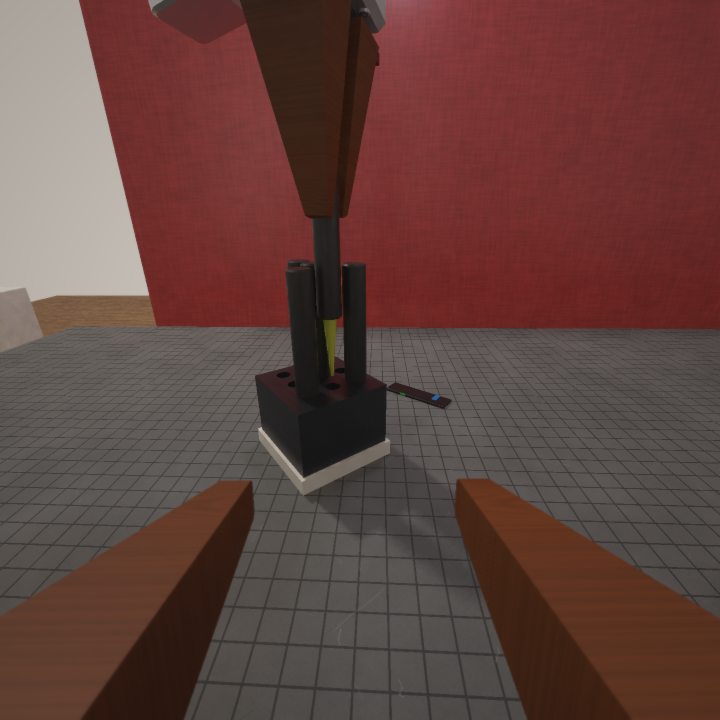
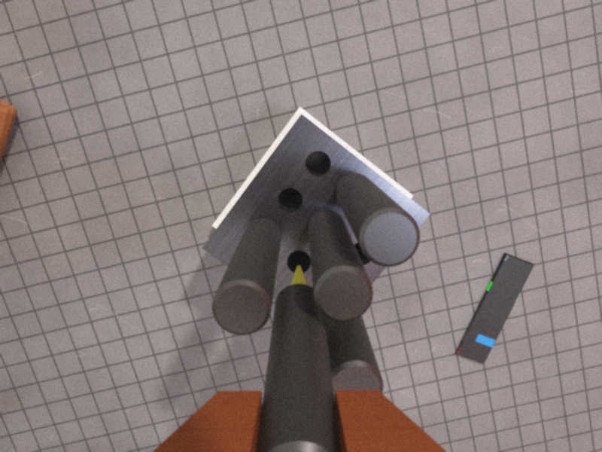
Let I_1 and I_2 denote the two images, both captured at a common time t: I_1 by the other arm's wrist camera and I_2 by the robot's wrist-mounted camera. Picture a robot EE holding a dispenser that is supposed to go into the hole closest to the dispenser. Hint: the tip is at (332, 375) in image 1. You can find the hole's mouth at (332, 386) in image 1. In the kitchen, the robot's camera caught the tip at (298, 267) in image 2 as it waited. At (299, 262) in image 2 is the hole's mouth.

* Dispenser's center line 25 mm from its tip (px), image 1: (330, 337)
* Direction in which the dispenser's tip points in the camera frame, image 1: [0.01, 0.93, 0.38]
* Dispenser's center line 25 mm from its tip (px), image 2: (298, 290)
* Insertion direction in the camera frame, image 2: [-0.01, -0.21, 0.98]
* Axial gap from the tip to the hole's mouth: 7 mm
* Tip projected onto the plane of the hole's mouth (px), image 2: (298, 261)
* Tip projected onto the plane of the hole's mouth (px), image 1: (332, 386)
